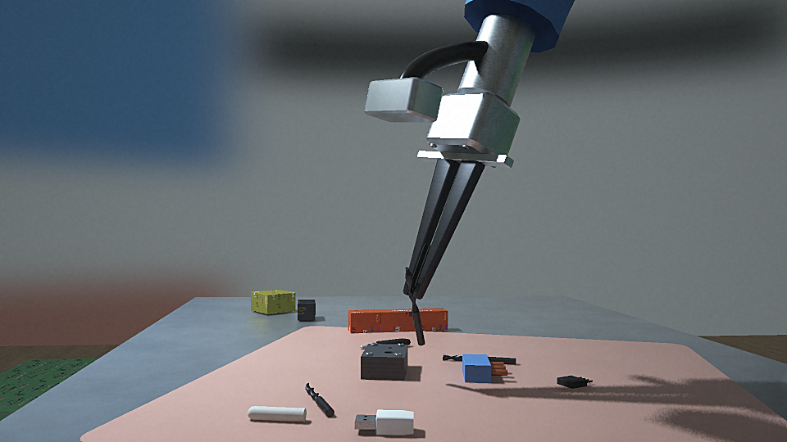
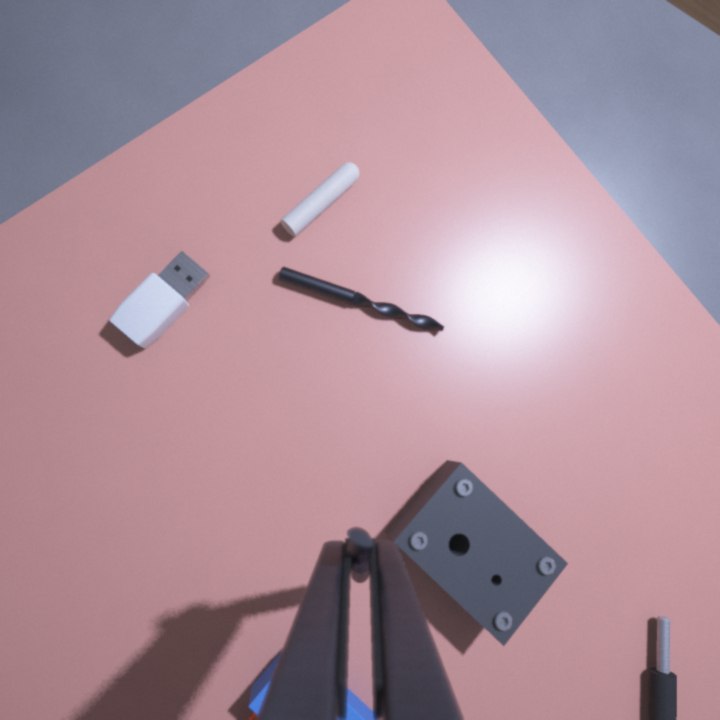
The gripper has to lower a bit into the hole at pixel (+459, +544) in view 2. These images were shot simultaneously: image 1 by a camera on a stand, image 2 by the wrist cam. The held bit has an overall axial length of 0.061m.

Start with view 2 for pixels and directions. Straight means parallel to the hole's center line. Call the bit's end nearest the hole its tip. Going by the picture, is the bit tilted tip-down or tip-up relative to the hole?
tip-down
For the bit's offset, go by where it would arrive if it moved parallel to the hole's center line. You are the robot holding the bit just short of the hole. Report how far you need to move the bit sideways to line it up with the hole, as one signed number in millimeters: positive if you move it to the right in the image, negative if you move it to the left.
+32.7 mm
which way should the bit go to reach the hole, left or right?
right
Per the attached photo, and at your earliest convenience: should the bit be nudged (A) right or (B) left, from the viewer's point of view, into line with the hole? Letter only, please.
A
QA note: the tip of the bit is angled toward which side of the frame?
Right
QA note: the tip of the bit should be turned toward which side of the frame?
Left
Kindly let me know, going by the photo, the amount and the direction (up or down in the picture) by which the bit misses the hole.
Down, 4.9 mm
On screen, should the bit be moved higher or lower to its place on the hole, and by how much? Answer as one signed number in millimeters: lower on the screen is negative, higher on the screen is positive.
+4.9 mm
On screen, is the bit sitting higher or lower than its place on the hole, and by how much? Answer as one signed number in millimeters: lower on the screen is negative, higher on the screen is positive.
-4.9 mm
